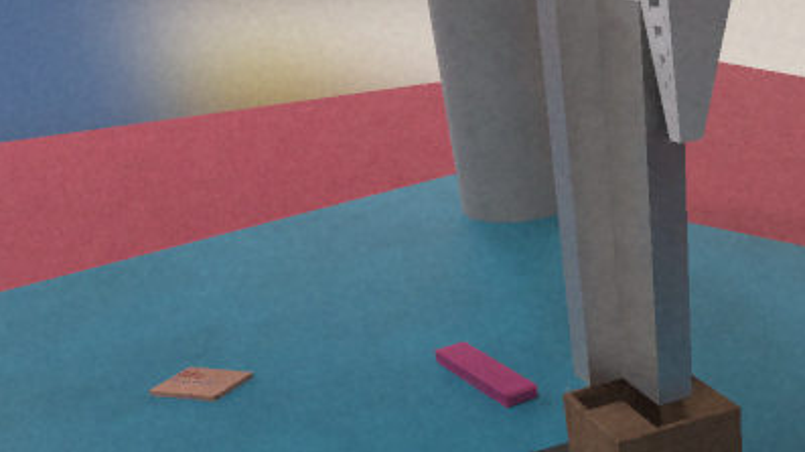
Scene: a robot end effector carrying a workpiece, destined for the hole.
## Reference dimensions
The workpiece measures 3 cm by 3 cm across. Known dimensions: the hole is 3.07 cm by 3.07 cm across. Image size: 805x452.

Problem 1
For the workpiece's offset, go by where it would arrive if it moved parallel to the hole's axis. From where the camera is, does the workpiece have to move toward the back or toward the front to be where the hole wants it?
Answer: front

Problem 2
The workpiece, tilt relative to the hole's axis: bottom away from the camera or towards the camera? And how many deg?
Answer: away, 2°

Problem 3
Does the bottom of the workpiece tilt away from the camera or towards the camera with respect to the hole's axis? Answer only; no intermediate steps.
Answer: away
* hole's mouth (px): [649, 399]
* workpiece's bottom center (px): [648, 382]
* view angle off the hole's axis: 65°
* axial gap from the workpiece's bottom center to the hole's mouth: 3 mm
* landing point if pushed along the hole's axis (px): [648, 391]
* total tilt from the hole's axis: 3°
